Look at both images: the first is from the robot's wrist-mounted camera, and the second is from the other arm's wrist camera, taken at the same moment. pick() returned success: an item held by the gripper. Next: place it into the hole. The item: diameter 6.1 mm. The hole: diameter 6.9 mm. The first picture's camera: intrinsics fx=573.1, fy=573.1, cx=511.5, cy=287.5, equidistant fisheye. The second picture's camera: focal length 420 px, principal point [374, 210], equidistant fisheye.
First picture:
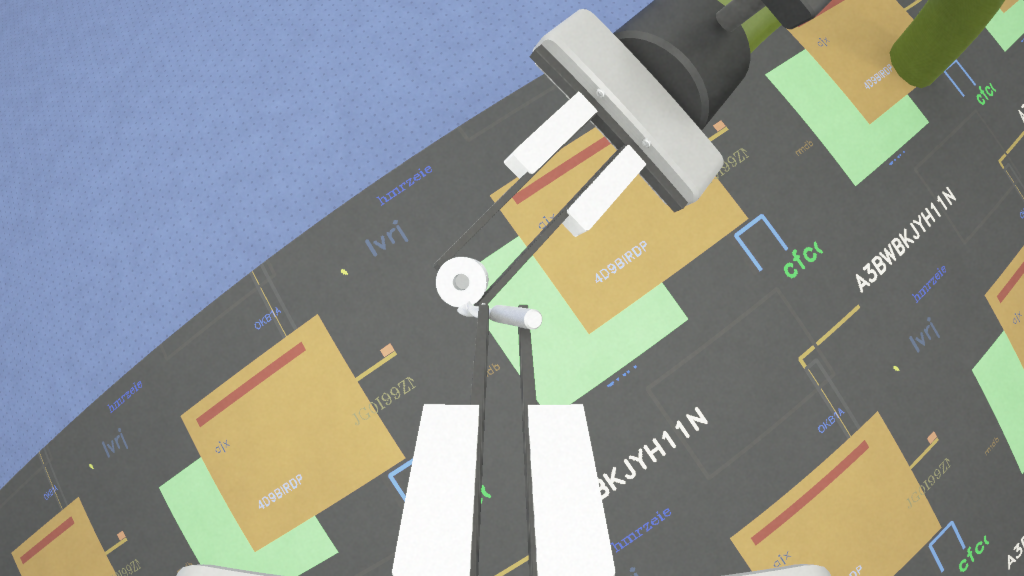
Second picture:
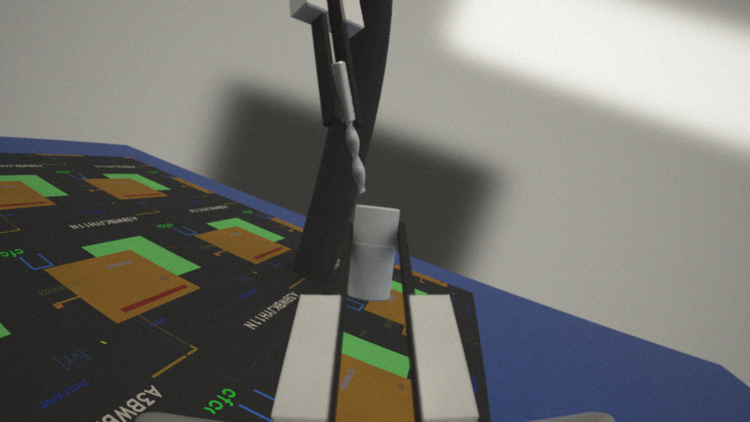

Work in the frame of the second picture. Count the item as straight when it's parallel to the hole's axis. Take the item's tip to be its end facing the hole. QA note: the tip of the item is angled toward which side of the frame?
Right

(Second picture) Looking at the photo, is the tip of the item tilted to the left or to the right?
To the right.

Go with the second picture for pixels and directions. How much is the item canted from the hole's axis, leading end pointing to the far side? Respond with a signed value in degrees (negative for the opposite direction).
18

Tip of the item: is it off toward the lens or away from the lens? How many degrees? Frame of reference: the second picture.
Away from the lens, 18°

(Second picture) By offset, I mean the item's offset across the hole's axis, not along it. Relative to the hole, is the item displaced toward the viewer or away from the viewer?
Away from the viewer
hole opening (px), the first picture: [460, 282]
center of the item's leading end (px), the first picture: [464, 307]
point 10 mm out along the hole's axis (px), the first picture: [459, 283]
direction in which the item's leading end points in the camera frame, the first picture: [-0.42, -0.02, 0.91]
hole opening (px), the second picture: [377, 207]
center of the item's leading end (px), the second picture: [362, 191]
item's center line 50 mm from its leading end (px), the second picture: [342, 86]
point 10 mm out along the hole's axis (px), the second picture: [380, 185]
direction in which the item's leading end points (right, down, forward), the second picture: [0.17, 0.93, 0.33]
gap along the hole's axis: 6.5 mm
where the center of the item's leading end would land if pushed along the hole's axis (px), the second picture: [360, 205]
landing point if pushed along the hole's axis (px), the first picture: [465, 306]
